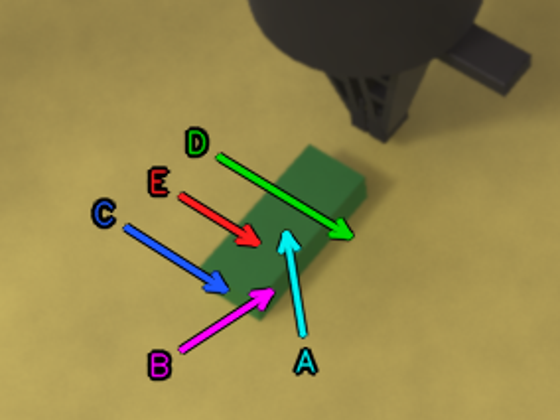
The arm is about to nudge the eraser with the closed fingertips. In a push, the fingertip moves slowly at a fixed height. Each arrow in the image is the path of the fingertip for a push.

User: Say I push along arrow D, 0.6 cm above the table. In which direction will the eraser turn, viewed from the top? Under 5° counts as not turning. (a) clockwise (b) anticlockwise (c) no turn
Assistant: a

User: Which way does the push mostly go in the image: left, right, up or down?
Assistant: right

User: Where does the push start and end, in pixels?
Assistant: From (219, 157) to (349, 235)
